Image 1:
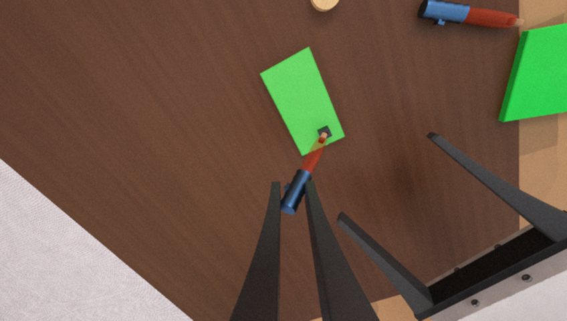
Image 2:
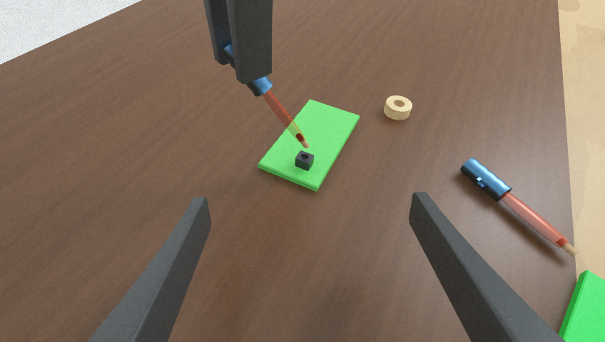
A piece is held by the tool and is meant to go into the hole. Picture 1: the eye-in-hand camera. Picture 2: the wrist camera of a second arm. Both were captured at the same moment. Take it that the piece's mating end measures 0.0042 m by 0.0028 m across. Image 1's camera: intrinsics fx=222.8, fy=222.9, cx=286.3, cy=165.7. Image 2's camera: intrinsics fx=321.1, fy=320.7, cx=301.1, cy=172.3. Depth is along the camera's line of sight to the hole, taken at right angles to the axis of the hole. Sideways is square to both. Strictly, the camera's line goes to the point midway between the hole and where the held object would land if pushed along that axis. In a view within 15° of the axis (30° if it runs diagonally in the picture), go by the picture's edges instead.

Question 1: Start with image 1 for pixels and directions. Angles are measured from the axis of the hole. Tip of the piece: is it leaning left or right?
Right.
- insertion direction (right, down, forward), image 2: [-0.04, 0.65, 0.76]
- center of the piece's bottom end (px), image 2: (306, 146)
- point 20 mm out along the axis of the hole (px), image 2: (306, 129)
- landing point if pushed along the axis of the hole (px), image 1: (323, 131)
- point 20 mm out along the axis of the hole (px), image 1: (330, 144)
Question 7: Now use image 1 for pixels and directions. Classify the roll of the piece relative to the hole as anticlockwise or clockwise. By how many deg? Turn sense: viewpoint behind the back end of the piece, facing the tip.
Unclear from this view: probably between 56° clockwise and 14° clockwise. A closer look or another angle would help.
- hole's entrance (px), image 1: (325, 134)
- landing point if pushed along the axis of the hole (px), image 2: (306, 153)
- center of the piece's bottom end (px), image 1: (324, 134)
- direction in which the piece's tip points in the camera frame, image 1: [0.41, -0.71, 0.56]
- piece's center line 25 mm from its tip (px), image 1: (312, 157)
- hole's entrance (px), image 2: (304, 156)
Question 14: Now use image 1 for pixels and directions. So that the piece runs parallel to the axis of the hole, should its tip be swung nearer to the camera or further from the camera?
further
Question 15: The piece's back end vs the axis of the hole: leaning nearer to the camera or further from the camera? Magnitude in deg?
further, 8°
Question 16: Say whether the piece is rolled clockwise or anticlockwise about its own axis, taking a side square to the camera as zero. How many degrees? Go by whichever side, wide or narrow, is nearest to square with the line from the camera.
Can't tell exactly from this view: somewhere between 22° clockwise and 24° anticlockwise. A closer look or another angle would help.
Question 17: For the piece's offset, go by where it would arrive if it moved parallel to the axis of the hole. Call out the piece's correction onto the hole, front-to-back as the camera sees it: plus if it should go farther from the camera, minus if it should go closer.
+3 mm
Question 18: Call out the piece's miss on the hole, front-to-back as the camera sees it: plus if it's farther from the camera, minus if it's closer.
-3 mm
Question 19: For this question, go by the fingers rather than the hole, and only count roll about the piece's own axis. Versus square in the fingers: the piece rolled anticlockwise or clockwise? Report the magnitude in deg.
Unclear from this view: probably between 18° clockwise and 24° anticlockwise. I'd look again from closer, or from another side.
